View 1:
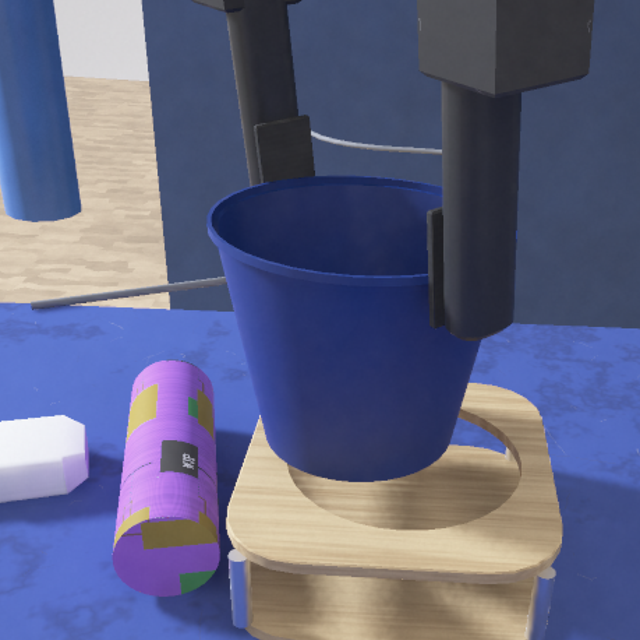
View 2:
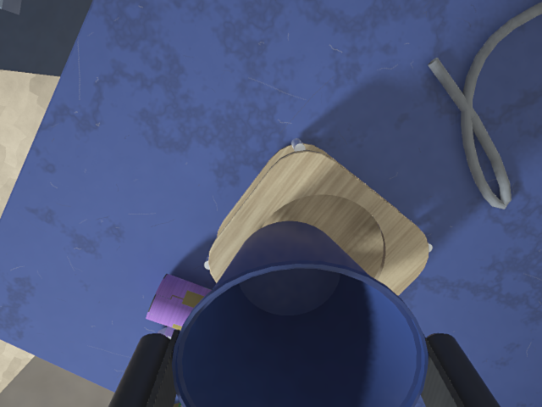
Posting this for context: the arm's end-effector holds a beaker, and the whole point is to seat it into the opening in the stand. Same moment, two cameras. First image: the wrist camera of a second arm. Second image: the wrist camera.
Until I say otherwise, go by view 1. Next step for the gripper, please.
Shift the beaker 13.3 mm right and 9.3 mm towards the camera. Then slide it straight in.
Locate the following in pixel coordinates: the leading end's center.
(359, 428)
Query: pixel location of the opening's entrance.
(405, 457)
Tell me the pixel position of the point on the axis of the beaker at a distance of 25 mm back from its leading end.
(361, 350)
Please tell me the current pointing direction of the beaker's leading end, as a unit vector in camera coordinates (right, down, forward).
[-0.07, 0.86, 0.50]
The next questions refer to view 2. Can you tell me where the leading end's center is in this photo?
(288, 271)
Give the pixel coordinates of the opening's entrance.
(319, 257)
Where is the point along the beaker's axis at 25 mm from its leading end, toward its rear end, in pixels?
(291, 302)
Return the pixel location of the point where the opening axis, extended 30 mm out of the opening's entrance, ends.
(330, 293)
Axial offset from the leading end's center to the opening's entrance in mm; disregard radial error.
2.9 mm
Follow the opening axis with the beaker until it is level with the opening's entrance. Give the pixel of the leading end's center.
(288, 267)
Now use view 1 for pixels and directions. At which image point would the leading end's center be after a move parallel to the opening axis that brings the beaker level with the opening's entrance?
(359, 437)
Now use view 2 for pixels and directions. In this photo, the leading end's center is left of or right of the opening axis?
left
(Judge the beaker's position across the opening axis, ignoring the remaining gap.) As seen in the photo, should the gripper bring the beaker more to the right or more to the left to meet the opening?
It should bring it more to the right.
